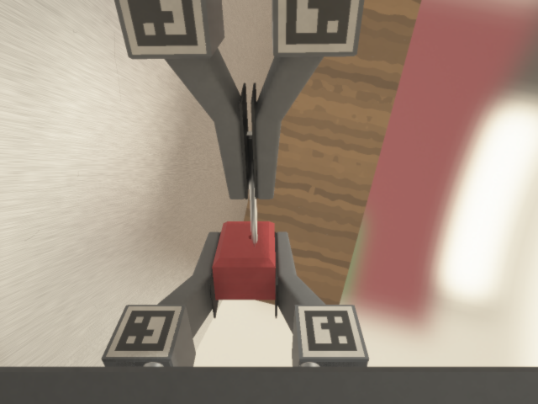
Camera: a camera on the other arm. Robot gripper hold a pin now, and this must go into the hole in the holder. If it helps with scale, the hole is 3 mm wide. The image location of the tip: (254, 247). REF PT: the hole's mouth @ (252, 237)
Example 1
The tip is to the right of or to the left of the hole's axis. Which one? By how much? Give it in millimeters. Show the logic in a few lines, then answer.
Tip at (254, 247), hole at (252, 237)
Gap along the axis ≈ 1.7 mm
Pushed straight in, it lands at (254, 251)
Its miss has a component of 2.2 px to the right
Scale that way ≈ 2.85 px/mm
Offset = 2.2 / 2.85 = 0.8 mm
Answer: 0.8 mm right
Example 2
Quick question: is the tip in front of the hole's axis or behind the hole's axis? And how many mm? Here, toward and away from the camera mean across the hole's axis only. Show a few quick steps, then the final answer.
Tip at (254, 247), hole at (252, 237)
Gap along the axis ≈ 1.7 mm
Pushed straight in, it lands at (254, 251)
Its miss has a component of 14.7 px toward the viewer
Scale that way ≈ 1.63 px/mm
Offset = 14.7 / 1.63 = 9.0 mm
Answer: 9.0 mm in front
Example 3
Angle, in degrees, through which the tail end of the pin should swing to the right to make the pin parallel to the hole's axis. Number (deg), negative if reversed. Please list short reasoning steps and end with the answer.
Tip at (254, 247)
30 mm back along its center line: (251, 162)
If it were straight, that would be at (252, 163)
The difference has a component of 0.8 px to the left
At about 3.4 px/mm, that's 0.8 / 3.4 = 0.2 mm
Its tail end leans asin(0.2 / 30) = 0° that way
Answer: 0
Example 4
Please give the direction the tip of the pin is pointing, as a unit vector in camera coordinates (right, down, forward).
[0.01, 0.90, 0.44]
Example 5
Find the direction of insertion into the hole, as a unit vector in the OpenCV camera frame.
[0.00, 0.89, 0.45]
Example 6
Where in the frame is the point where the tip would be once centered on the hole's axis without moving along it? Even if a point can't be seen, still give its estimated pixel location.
(252, 233)
